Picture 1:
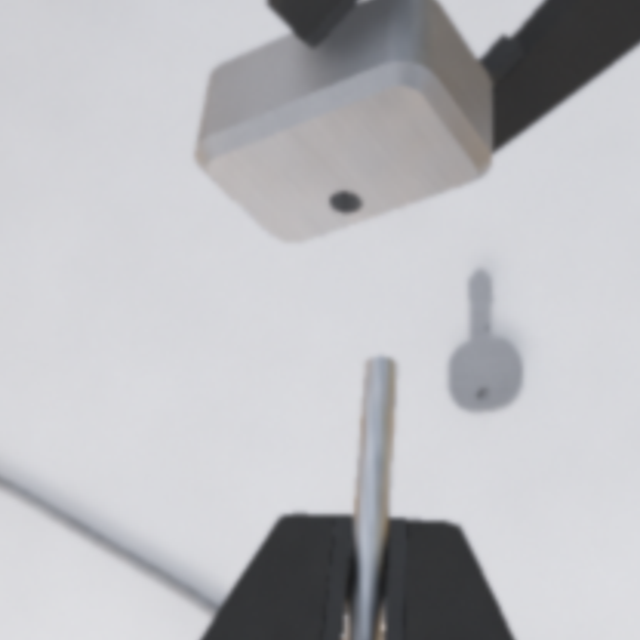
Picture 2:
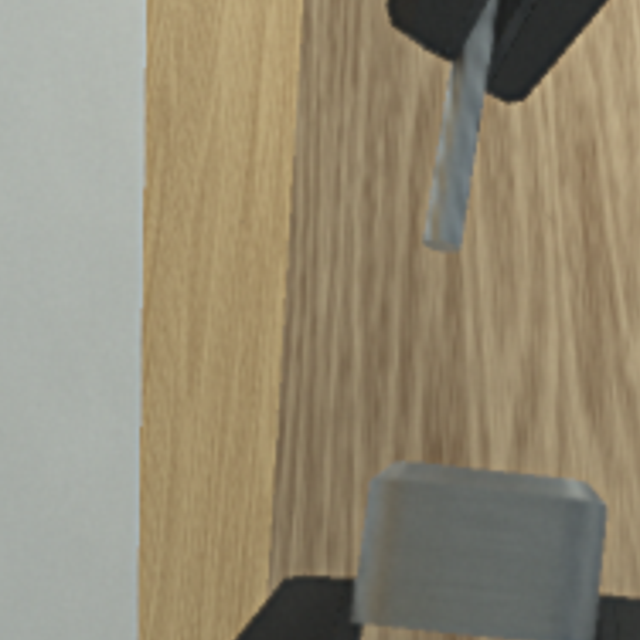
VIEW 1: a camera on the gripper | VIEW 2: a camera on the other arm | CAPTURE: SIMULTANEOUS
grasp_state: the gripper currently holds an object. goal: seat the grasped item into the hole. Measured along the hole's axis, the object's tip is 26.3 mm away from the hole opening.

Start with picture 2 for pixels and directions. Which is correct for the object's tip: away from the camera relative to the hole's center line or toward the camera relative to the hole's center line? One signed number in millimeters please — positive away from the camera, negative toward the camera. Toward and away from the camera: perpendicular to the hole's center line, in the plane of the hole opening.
-4.7
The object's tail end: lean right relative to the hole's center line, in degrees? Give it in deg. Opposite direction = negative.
1.2
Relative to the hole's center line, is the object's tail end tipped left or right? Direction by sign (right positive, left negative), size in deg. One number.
1.2
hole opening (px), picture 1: [345, 202]
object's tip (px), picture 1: [381, 365]
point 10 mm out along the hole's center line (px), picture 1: [340, 259]
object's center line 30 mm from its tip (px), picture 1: [366, 584]
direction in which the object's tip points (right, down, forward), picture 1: [0.00, -0.83, 0.55]
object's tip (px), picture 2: [442, 246]
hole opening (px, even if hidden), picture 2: [450, 487]
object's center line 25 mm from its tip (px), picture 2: [474, 38]
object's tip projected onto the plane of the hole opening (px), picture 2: [411, 478]
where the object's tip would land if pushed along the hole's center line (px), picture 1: [391, 207]
